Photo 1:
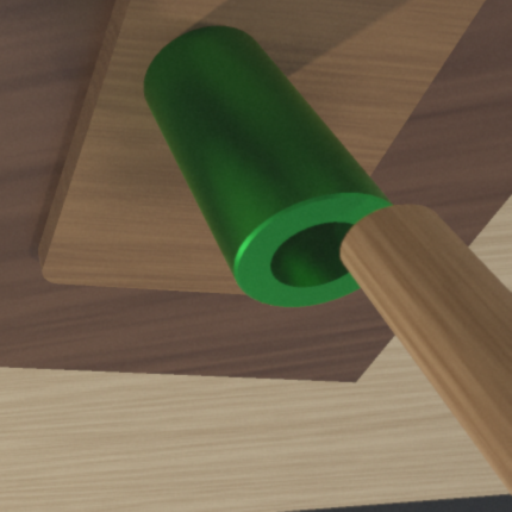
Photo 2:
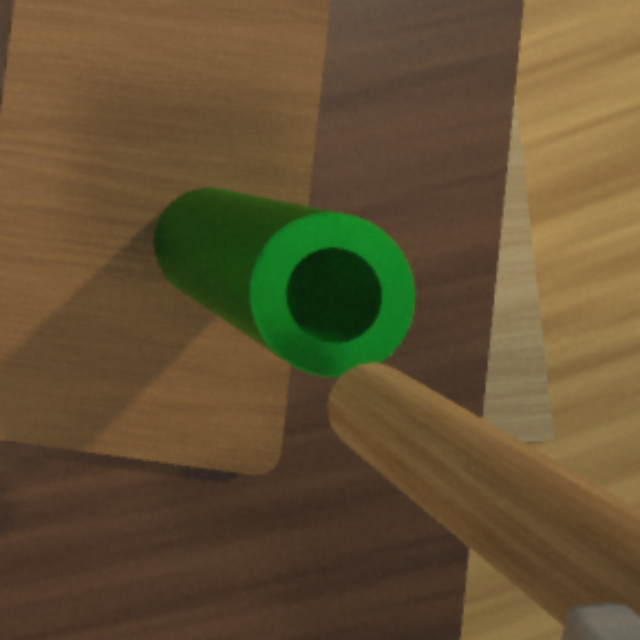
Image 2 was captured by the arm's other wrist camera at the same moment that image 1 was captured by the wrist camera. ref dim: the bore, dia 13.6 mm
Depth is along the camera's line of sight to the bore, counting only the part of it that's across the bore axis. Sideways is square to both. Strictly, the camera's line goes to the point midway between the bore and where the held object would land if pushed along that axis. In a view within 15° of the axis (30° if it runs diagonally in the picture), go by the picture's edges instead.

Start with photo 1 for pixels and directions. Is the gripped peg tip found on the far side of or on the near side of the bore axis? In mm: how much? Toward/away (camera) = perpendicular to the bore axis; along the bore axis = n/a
Near side, 9 mm

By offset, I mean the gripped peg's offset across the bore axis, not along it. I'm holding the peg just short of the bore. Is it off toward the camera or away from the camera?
It's off toward the camera.

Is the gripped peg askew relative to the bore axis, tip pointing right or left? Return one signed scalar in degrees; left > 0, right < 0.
1.4
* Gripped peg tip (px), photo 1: (386, 236)
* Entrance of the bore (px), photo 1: (319, 255)
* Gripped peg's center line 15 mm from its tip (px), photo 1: (475, 343)
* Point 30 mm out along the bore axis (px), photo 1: (464, 479)
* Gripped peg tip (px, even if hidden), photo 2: (370, 406)
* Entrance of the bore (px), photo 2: (334, 295)
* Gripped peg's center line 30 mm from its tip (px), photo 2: (589, 559)
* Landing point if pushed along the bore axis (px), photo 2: (335, 383)
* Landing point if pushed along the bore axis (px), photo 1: (351, 191)
